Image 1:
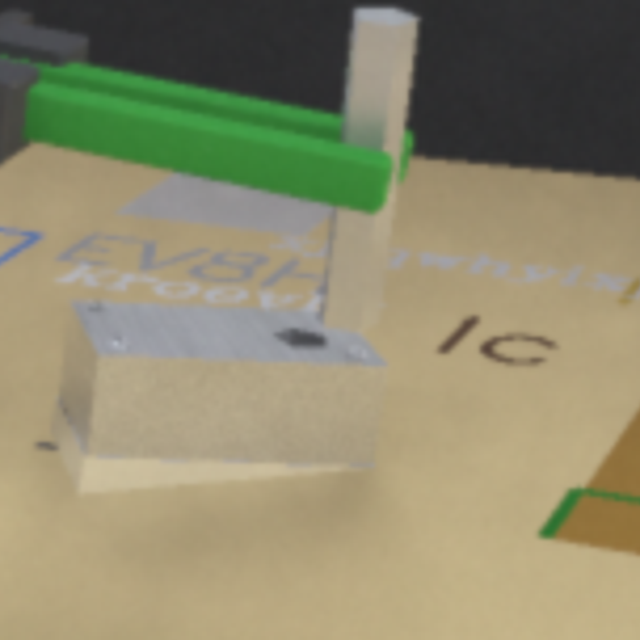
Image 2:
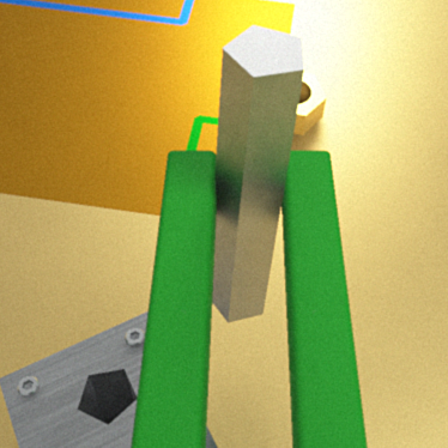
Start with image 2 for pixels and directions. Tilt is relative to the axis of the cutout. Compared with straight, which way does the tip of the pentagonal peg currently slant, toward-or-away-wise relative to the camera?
Away from the camera
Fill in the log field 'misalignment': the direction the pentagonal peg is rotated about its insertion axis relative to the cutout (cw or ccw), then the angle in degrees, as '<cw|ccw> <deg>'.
cw 28
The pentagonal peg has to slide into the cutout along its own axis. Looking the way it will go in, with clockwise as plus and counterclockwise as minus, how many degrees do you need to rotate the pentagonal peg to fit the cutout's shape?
-28°
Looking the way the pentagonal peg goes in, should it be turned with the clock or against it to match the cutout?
Against it
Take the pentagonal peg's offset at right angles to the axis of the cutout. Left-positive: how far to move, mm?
31.5 mm
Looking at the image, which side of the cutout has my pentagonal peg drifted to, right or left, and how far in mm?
Right, 31.5 mm
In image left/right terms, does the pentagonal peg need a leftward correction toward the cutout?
Yes
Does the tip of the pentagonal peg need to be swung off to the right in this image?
Yes.
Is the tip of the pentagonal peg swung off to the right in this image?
No.
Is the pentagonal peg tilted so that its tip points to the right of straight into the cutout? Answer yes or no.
no
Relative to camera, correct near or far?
Near
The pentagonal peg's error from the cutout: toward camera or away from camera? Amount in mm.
Away from camera, 6.6 mm.
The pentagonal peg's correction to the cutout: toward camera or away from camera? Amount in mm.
Toward camera, 6.6 mm.
